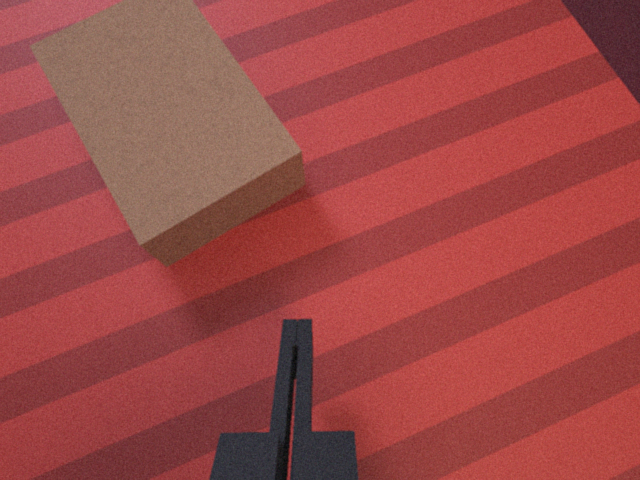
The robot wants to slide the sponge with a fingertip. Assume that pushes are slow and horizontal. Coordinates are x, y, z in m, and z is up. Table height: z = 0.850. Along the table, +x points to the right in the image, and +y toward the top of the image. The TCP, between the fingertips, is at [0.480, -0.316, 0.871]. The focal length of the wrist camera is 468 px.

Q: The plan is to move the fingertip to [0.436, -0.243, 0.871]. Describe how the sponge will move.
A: It slides along with almost no turn.
